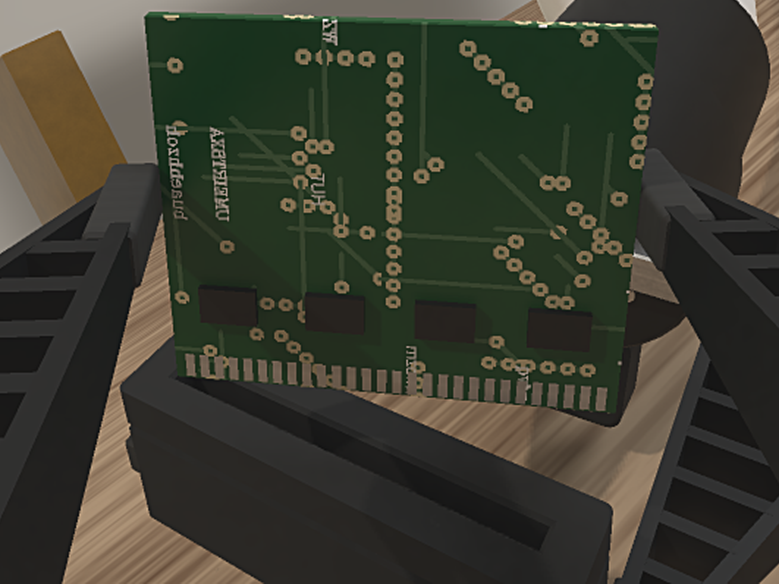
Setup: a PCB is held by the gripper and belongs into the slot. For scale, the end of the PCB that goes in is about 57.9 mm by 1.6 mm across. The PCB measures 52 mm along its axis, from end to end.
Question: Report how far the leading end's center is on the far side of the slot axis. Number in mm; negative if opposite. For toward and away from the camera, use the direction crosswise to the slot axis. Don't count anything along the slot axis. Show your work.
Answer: Leading end at [389, 390], slot at [341, 441]
Gap along the axis ≈ 12.5 mm
Pushed straight in, it lands at [393, 457]
Its miss has a component of 20.6 px nearer to the camera
Scale that way ≈ 5.83 px/mm
Offset = 20.6 / 5.83 = 3.5 mm
Answer: -3.5

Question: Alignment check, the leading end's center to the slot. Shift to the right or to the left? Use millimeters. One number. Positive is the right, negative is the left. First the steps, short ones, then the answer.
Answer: Leading end at [389, 390], slot at [341, 441]
Gap along the axis ≈ 12.5 mm
Pushed straight in, it lands at [393, 457]
Its miss has a component of 51.2 px to the right
Scale that way ≈ 7.1 px/mm
Offset = 51.2 / 7.1 = 7.2 mm
Answer: -7.2

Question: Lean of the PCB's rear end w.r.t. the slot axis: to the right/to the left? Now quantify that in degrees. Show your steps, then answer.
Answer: Leading end at [389, 390]
50 mm back along its center line: [391, 35]
If it were straight, that would be at [366, 51]
The difference has a component of 27.8 px to the right
At about 8.94 px/mm, that's 27.8 / 8.94 = 3.1 mm
Its rear end leans asin(3.1 / 50) = 4° that way, so its leading end points to the left
Answer: 4° right

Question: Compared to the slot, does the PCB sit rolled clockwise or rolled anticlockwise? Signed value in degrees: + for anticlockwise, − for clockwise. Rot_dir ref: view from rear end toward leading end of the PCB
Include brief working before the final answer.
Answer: Across its leading end, its midline runs from [185, 373] to [607, 409]
Matched to the slot, that would run from [225, 322] to [599, 478]
So it's rolled about 25° anticlockwise
Answer: +25

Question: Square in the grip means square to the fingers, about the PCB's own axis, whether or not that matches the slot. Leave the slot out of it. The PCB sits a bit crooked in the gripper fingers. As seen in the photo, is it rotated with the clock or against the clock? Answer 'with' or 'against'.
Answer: with

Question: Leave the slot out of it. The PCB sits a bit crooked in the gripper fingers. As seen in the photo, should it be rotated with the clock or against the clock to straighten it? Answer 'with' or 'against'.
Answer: against

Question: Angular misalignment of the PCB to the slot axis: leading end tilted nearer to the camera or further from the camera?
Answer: Nearer

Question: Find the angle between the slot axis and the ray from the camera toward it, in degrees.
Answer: 42
